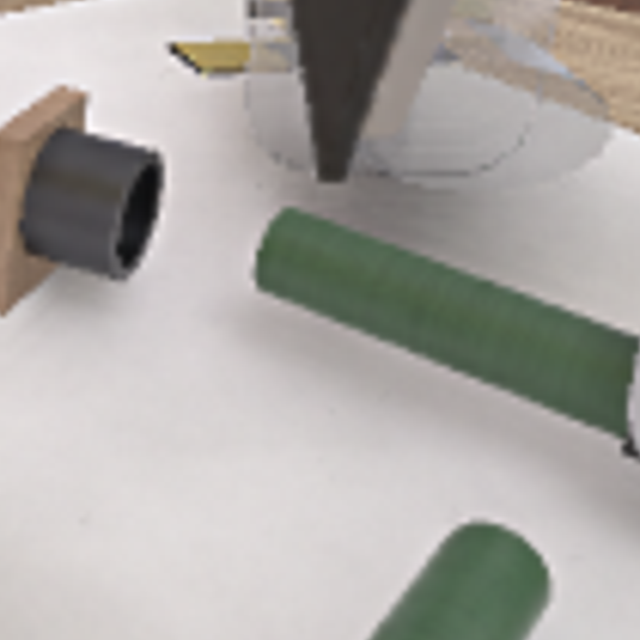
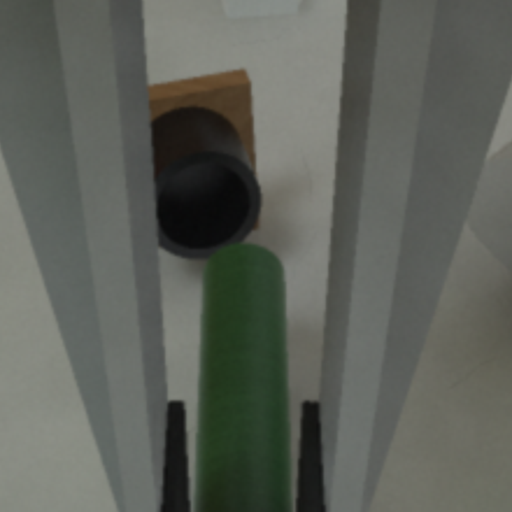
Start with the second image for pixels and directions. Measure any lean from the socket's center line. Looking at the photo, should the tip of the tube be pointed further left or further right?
It should be pointed further left.
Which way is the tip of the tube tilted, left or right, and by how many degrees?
Right, 12 degrees
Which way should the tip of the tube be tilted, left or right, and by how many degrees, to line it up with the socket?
Left, 12 degrees
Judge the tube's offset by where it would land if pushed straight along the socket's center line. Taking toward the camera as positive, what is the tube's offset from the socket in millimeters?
-0.8 mm
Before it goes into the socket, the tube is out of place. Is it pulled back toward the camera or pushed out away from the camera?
Pushed out
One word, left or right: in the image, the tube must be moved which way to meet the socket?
left
